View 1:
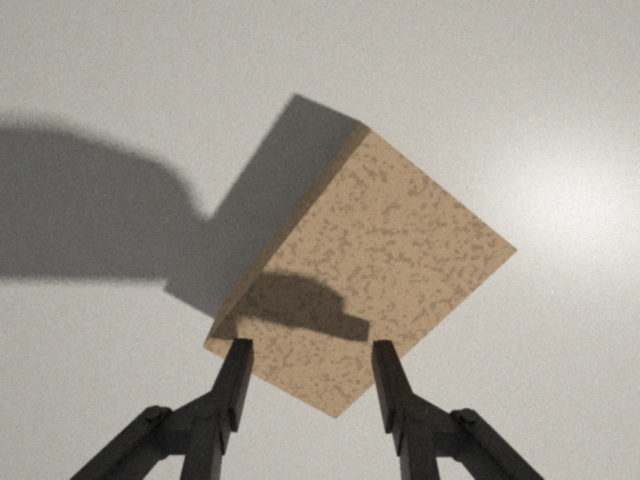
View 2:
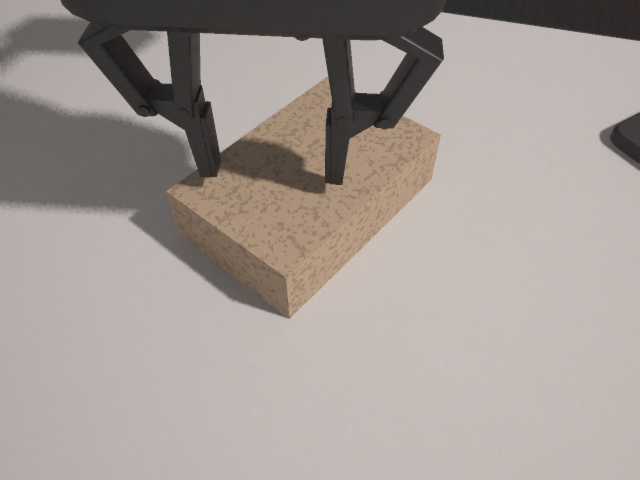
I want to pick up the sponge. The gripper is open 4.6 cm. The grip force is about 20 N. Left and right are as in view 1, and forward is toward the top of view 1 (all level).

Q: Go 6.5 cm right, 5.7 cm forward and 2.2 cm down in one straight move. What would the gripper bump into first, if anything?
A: The sponge
